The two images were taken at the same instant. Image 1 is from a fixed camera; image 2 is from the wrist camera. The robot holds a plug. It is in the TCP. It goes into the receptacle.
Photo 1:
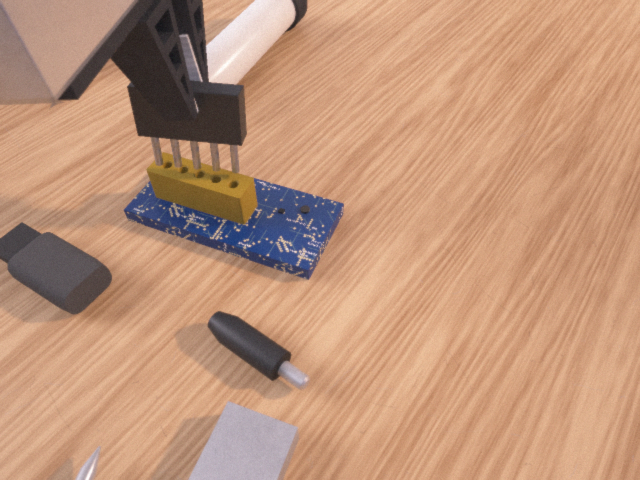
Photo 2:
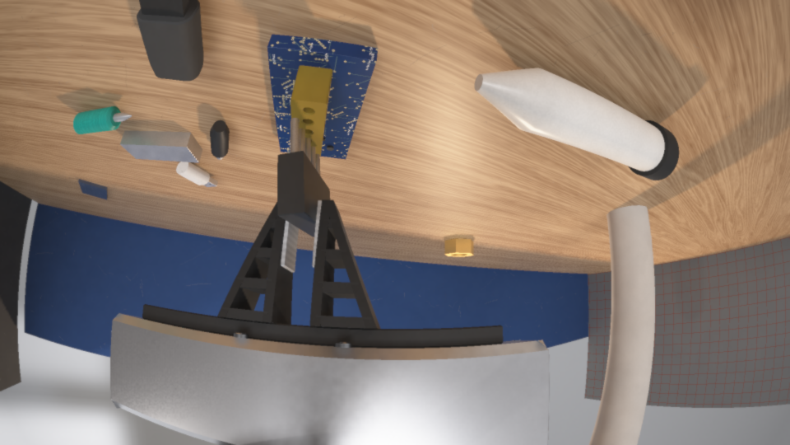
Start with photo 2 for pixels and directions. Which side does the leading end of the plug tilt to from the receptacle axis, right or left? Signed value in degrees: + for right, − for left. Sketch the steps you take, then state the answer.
Leading end at [306, 139]
30 mm back along its center line: [308, 211]
If it were straight, that would be at [296, 211]
The difference has a component of 12.0 px right
At about 2.66 px/mm, that's 12.0 / 2.66 = 4.5 mm
Its back end leans asin(4.5 / 30) = 9° that way, so its leading end points left
Answer: -9

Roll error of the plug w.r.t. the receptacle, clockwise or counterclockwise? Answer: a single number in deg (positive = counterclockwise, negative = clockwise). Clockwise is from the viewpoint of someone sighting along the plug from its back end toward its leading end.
16
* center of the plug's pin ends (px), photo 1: [197, 167]
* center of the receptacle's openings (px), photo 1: [199, 174]
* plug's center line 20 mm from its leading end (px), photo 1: [191, 123]
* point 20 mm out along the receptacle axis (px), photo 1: [189, 135]
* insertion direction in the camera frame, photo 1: [0.01, 0.64, 0.76]
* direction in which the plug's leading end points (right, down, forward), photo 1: [-0.04, 0.75, 0.67]
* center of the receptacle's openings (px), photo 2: [307, 132]
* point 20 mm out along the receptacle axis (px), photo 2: [300, 177]
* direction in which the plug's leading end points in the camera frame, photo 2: [-0.12, -0.97, 0.22]
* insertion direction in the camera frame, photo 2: [0.03, -0.97, 0.26]
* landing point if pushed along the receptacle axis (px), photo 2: [308, 132]
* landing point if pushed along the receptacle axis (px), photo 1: [199, 173]
